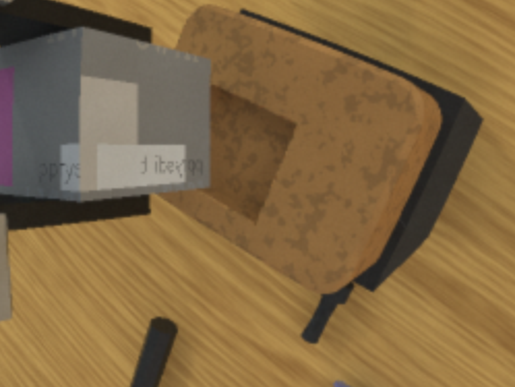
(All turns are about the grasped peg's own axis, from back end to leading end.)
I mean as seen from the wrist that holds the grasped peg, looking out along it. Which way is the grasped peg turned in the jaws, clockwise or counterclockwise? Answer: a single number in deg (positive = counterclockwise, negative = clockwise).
0
